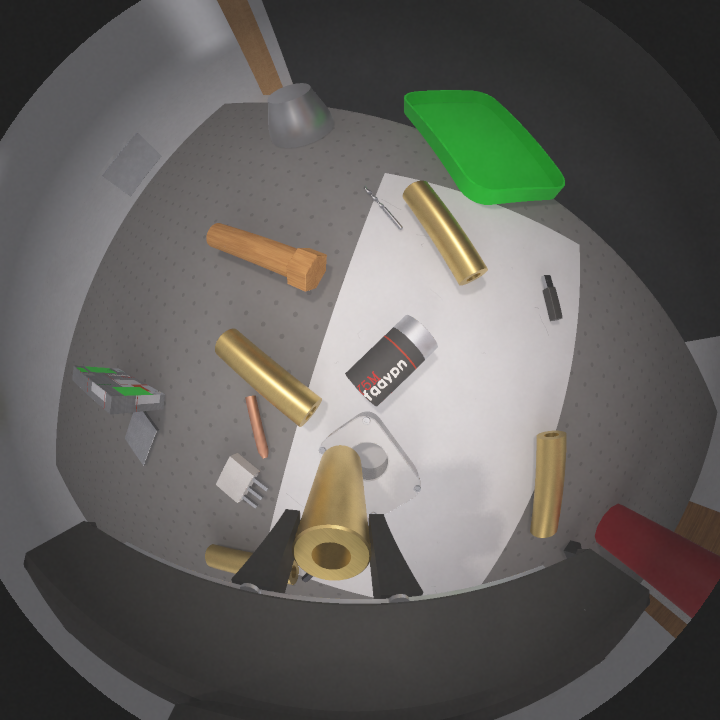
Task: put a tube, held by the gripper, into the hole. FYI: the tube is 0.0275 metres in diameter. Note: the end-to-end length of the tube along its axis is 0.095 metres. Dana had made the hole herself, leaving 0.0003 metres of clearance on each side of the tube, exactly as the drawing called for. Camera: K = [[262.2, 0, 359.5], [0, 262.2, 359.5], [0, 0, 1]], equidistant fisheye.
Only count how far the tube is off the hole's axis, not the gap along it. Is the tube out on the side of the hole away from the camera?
Yes

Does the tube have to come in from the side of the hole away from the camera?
Yes

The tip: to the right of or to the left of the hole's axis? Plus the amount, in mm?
16.6 mm left

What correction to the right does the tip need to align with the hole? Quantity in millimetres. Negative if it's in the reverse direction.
16.6

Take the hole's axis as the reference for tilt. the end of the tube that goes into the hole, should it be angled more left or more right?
right

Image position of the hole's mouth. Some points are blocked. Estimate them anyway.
(367, 461)

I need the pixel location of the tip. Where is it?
(340, 464)

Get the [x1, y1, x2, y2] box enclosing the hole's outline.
[347, 442, 388, 480]

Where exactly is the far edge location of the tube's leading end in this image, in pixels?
(334, 481)

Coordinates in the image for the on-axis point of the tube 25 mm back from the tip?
(339, 478)

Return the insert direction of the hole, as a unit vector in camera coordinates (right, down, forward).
[0.10, 0.07, 0.99]

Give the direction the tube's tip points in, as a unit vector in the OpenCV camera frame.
[-0.03, 0.04, 1.00]

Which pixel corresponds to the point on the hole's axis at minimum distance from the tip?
(366, 465)
